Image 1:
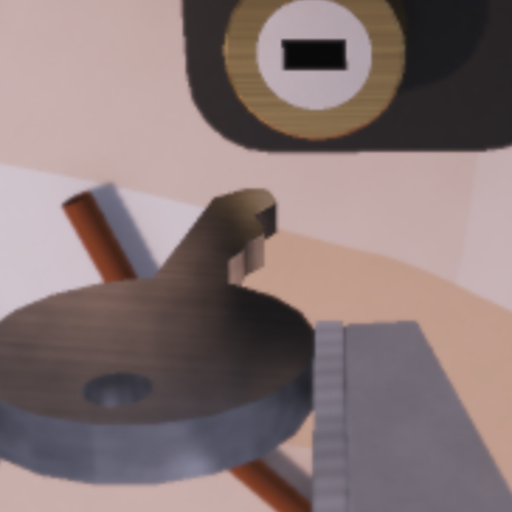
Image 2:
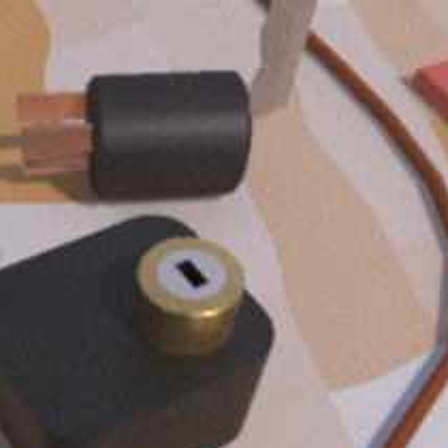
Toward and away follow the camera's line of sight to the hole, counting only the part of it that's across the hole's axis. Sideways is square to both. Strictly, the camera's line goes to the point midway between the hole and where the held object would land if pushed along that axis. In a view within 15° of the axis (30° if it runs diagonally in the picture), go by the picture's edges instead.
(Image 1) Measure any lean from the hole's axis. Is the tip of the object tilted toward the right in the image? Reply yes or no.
yes
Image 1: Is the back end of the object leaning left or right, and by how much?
Left, 5°
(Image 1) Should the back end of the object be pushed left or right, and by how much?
Right, 5°
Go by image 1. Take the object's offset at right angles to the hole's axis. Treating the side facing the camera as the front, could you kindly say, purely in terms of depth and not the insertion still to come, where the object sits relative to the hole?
Behind it
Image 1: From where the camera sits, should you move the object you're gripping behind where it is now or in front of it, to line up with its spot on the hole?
In front
